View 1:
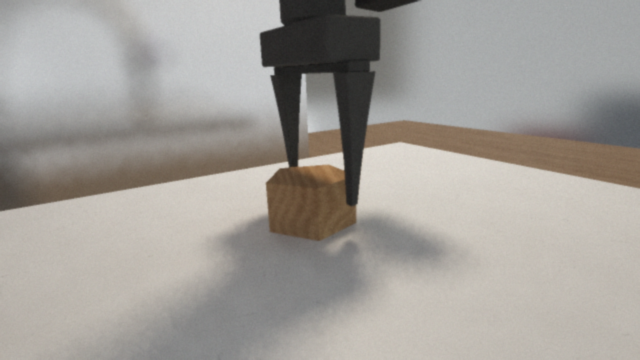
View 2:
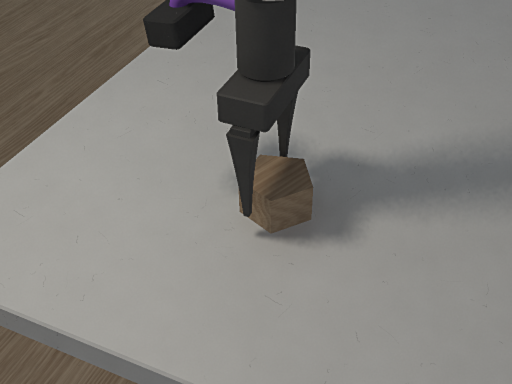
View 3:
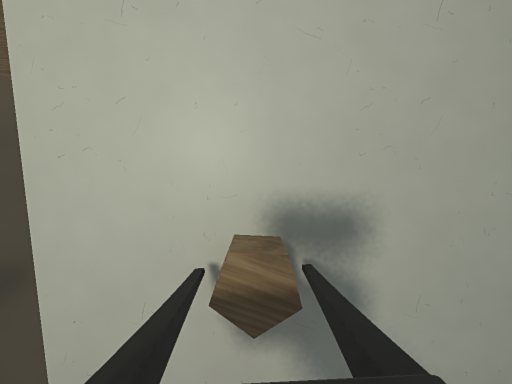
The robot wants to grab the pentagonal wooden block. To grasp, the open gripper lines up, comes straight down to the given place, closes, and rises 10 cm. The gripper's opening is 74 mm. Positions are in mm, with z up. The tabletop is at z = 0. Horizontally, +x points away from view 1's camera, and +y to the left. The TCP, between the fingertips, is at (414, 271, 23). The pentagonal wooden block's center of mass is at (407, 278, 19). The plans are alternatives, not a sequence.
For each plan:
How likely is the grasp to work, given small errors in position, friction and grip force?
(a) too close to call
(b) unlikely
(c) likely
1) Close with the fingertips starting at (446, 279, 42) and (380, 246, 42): b
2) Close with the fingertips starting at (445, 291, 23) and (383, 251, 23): c
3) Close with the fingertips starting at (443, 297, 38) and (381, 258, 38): a
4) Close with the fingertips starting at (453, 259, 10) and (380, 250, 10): b
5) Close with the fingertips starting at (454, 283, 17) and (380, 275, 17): b
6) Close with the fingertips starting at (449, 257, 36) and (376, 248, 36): b
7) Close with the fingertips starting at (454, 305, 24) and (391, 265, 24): b
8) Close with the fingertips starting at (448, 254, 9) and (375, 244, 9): b
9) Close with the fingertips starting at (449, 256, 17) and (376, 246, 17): b
